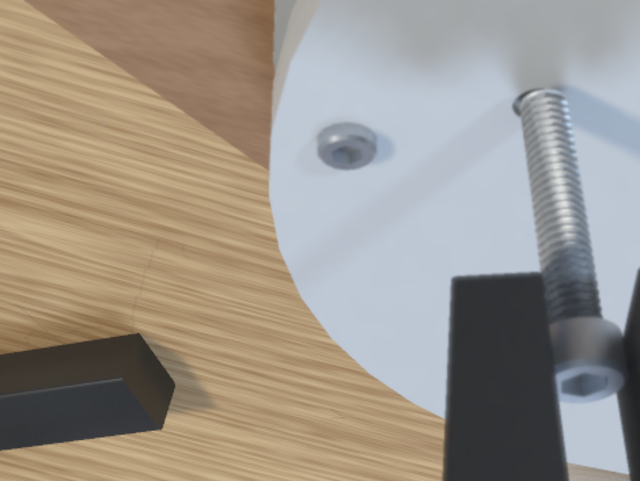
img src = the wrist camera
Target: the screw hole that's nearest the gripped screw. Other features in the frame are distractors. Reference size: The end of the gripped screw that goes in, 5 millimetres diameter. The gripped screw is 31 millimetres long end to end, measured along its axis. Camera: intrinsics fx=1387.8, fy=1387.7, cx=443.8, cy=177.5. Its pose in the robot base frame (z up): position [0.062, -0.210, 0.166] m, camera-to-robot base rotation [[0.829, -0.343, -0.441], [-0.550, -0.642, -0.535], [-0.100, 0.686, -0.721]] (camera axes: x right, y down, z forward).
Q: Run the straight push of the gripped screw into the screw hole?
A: Not yet. Shift the gripped screw 2.3 mm away from the camera. Then guide it straight in.

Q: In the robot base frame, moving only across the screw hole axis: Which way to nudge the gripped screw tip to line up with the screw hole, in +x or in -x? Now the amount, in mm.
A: -x, 1.5 mm

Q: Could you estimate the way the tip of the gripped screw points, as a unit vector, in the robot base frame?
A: [-0.04, 0.24, -0.97]

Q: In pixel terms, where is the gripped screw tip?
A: x=543, y=103

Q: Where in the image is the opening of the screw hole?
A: x=539, y=105

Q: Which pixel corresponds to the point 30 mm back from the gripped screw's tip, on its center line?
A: x=582, y=375

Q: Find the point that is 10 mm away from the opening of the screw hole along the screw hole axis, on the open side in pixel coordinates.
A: x=547, y=187

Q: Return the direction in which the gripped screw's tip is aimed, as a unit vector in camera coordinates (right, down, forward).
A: [-0.07, -0.80, 0.59]

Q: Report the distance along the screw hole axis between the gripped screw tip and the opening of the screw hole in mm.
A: 1.6 mm

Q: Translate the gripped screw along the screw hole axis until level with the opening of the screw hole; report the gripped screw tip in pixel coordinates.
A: x=542, y=90

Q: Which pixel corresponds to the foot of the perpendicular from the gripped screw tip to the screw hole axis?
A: x=540, y=118

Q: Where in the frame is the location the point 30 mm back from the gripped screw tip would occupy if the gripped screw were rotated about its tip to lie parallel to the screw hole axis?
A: x=573, y=381
